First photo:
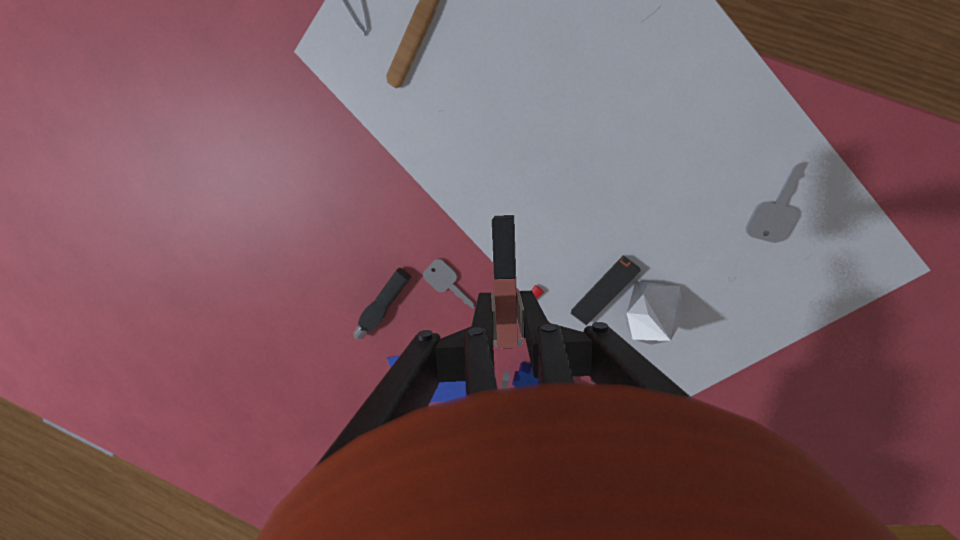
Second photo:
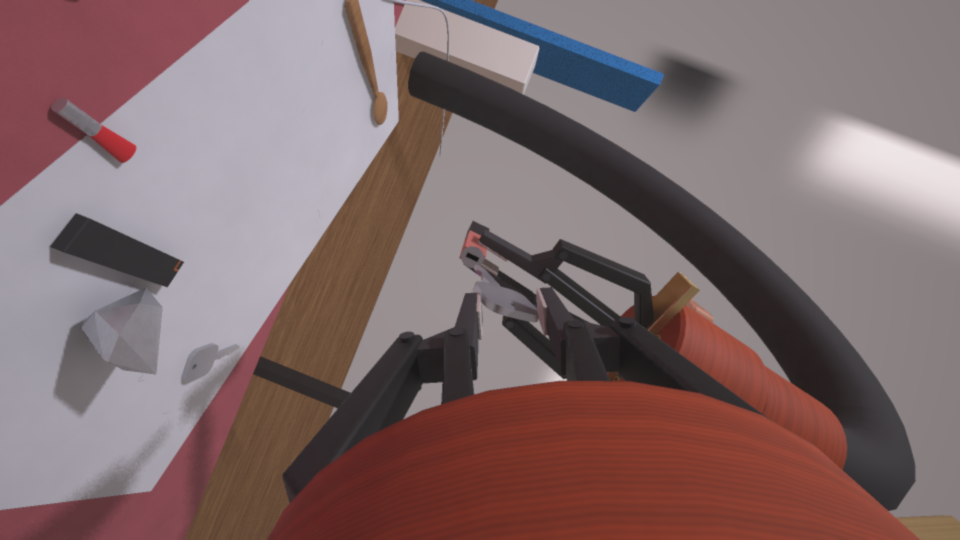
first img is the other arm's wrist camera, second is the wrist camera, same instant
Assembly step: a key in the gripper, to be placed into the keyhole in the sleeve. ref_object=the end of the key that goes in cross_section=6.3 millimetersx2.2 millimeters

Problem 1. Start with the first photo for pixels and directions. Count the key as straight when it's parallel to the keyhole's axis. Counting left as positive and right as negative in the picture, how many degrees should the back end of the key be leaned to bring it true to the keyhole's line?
-10.9°
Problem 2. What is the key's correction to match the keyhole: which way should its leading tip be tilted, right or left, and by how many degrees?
Left, 10.9 degrees
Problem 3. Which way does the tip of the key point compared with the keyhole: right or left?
Right
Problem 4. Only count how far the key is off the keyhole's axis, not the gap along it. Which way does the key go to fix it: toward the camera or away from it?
Away from the camera, 2.8 mm.
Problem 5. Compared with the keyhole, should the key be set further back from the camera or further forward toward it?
Further back
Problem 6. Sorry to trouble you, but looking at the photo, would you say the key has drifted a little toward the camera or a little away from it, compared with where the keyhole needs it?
toward
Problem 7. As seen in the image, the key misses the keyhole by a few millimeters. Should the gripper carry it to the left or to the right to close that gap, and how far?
To the right, 0.8 mm
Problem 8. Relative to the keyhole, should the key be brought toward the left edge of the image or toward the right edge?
It should be brought toward the right edge.
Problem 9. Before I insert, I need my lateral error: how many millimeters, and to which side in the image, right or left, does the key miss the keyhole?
0.8 mm, left
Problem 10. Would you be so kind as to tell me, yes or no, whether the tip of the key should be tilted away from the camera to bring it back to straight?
No
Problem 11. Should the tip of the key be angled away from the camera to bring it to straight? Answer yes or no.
no
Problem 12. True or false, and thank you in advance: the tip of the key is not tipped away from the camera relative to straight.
False
